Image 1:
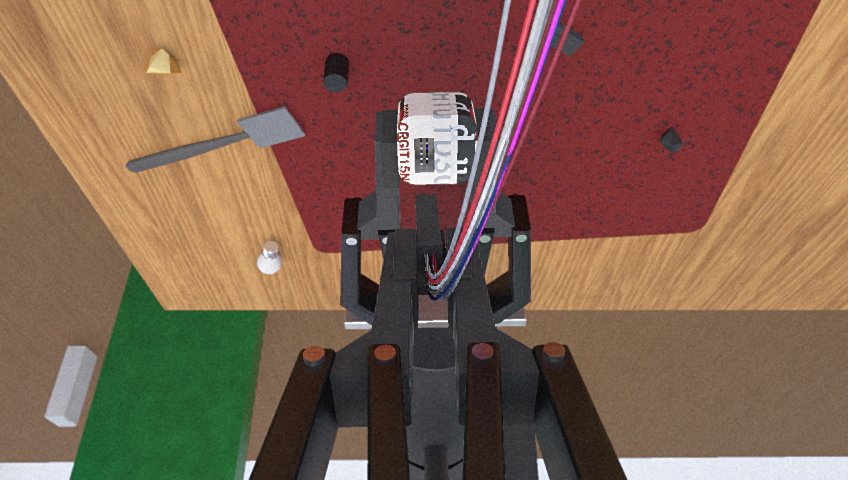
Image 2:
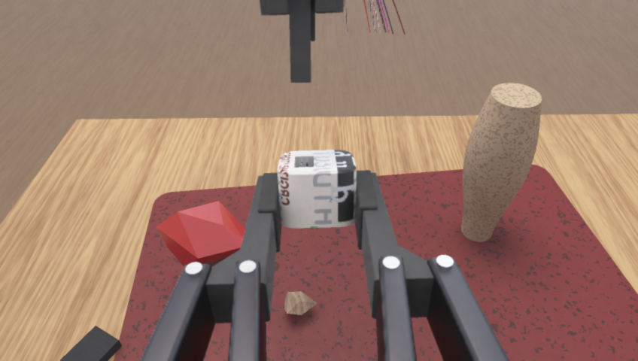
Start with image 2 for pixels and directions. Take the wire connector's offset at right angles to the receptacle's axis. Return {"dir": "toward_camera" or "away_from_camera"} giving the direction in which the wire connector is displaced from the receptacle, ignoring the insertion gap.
{"dir": "toward_camera"}
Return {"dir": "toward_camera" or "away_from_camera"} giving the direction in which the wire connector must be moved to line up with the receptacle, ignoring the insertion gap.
{"dir": "away_from_camera"}
